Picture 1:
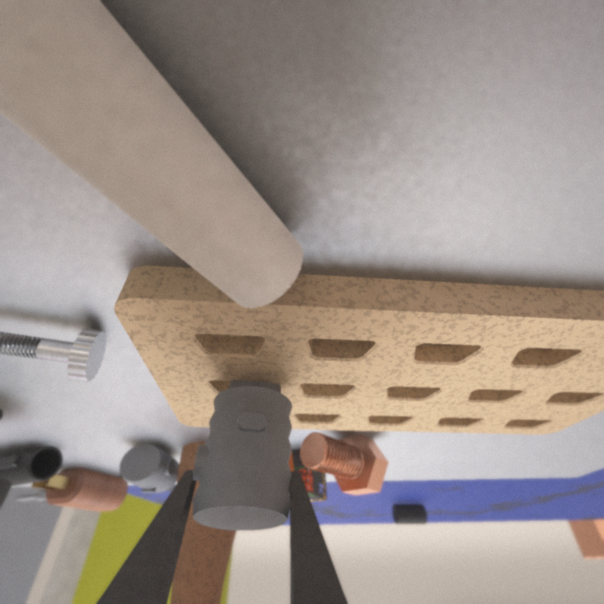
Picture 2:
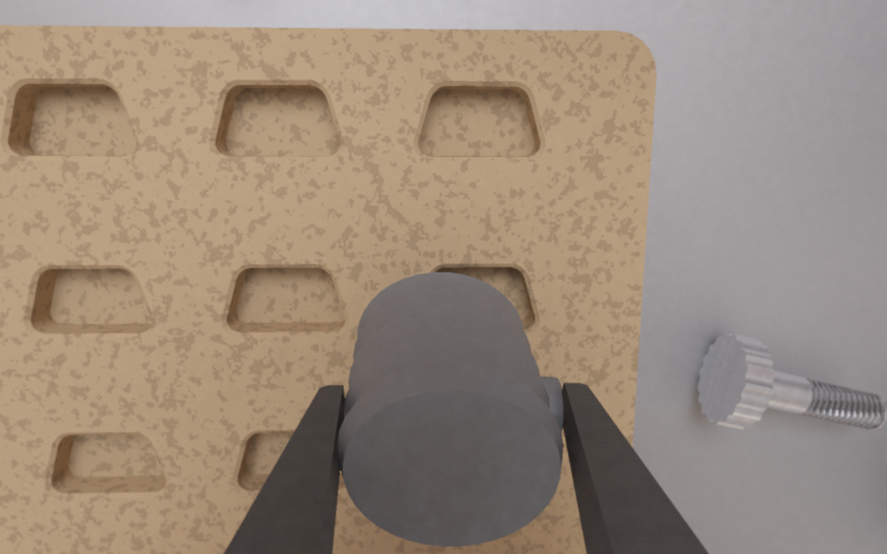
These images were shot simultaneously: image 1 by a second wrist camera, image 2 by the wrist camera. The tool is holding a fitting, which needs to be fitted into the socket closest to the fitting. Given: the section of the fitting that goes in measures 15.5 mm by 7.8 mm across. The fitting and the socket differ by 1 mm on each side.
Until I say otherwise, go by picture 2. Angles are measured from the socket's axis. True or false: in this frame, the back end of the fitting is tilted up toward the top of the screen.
False
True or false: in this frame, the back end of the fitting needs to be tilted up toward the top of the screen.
True
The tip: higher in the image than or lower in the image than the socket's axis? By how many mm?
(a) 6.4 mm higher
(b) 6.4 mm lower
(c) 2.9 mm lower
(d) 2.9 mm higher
c
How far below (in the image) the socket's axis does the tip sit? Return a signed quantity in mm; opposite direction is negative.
+2.9
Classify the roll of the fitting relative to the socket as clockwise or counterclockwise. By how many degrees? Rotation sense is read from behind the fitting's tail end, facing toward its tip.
clockwise, 5.4°
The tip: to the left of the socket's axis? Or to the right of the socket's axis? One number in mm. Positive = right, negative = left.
-5.7
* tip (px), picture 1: [255, 388]
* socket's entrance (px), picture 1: [237, 388]
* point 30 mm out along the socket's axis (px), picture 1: [224, 497]
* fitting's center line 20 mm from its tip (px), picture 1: [248, 453]
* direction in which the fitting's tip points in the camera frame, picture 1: [-0.01, -0.66, 0.75]
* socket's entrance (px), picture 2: [477, 300]
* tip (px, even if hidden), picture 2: [439, 321]
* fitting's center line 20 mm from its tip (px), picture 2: [445, 392]
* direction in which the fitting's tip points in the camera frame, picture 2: [-0.04, -0.36, 0.93]
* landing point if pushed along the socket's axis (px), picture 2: [439, 319]
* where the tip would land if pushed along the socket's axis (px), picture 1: [255, 385]
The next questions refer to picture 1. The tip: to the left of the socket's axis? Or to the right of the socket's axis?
right
